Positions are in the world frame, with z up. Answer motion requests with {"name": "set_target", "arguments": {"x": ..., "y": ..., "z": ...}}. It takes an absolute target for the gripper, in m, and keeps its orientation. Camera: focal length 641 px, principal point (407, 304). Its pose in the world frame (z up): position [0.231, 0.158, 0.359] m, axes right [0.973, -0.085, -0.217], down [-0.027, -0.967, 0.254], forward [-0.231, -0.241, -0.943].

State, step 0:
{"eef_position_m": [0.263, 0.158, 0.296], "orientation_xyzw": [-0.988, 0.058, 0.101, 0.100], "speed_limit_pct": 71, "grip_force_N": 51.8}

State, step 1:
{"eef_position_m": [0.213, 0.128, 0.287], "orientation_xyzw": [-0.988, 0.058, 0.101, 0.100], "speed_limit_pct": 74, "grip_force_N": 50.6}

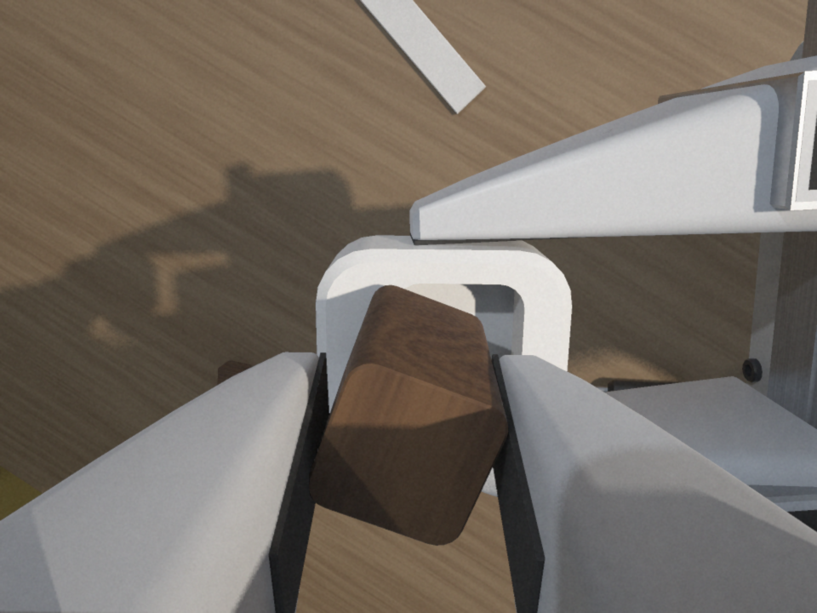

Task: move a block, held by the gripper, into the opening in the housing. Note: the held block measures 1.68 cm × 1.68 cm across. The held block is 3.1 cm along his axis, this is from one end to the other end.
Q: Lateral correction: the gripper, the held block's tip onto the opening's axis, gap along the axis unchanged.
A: {"name": "set_target", "arguments": {"x": 0.220, "y": 0.127, "z": 0.286}}
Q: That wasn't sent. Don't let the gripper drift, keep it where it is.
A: {"name": "set_target", "arguments": {"x": 0.213, "y": 0.128, "z": 0.287}}
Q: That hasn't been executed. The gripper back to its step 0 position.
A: {"name": "set_target", "arguments": {"x": 0.263, "y": 0.158, "z": 0.296}}
